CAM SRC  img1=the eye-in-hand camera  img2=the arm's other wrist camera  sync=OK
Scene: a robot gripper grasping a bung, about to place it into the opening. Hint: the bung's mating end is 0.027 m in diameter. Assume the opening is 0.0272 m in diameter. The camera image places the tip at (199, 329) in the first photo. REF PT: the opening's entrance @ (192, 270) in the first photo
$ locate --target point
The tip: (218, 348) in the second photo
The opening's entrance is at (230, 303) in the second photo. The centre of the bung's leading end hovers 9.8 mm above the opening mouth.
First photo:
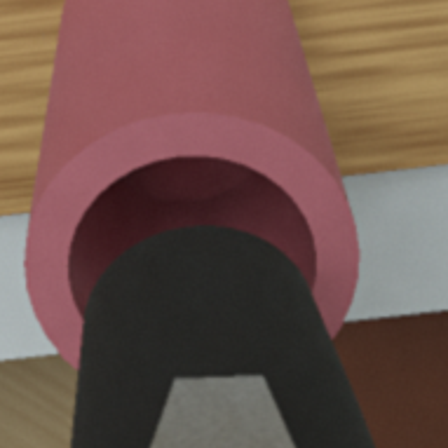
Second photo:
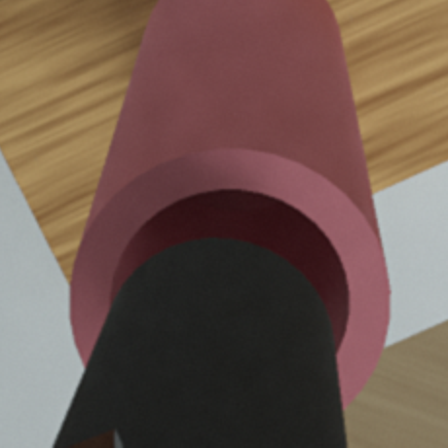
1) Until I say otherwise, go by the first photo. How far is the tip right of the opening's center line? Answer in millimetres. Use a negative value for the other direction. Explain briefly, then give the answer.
Tip at (199, 329), opening at (192, 270)
Gap along the axis ≈ 9.8 mm
Pushed straight in, it lands at (196, 282)
Its miss has a component of 3.1 px right
Scale that way ≈ 9.14 px/mm
Offset = 3.1 / 9.14 = 0.3 mm
=> 0.3
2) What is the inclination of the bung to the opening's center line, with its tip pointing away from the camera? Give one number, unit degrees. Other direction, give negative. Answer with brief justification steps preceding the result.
If it were straight, the bung would be seen about 31° from end-on
It's seen about 33° from end-on
Its back end leans 33 - 31 = 2° farther from the camera, so its tip points closer to the camera
=> -2
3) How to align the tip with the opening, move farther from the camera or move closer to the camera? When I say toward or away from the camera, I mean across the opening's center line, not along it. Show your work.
The first photo: tip at (199, 329), opening at (192, 270)
The second photo: tip at (218, 348), opening at (230, 303)
Let g be the gap along the axis, d the offset away from the first photo's camera, and s the offset to the right in the first photo
s ≈ 0.3 mm
In the first photo it looks 6.1 mm out along the axis: 0.48 g + 0.88 d = 6.1
In the second photo it looks 4.2 mm out along the axis: 0.53 g - 0.77 d + 0.36 s = 4.2
Solving: g = 9.9 mm, d = 1.5 mm
=> Closer
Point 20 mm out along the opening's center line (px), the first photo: (199, 371)
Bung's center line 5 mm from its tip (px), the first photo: (203, 356)
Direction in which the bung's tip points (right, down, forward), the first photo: [-0.08, -0.56, 0.83]
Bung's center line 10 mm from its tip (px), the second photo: (209, 415)
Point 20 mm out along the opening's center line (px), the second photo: (223, 429)
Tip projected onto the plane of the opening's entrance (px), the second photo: (222, 293)
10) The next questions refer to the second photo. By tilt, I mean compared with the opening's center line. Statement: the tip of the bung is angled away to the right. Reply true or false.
true
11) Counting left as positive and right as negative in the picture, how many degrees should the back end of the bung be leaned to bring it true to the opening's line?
-3°
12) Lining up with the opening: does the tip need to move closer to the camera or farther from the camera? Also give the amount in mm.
Farther, 1.2 mm
